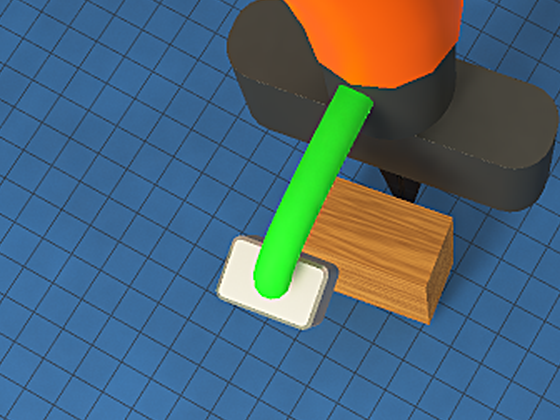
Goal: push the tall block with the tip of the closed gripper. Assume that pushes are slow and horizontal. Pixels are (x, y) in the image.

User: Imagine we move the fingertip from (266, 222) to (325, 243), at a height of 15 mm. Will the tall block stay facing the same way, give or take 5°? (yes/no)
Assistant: yes
